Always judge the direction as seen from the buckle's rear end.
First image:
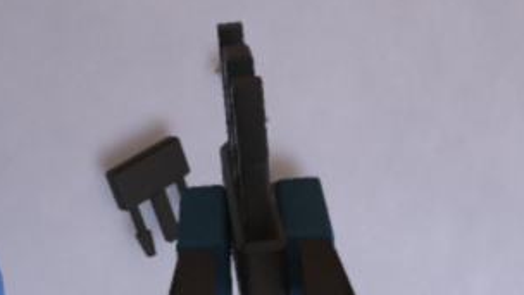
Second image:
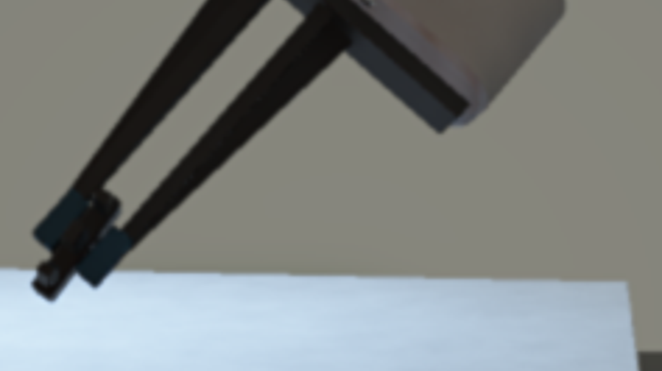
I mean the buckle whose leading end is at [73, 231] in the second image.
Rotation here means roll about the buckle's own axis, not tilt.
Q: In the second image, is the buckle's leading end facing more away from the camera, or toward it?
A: toward
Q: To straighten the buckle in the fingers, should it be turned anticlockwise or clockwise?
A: anticlockwise
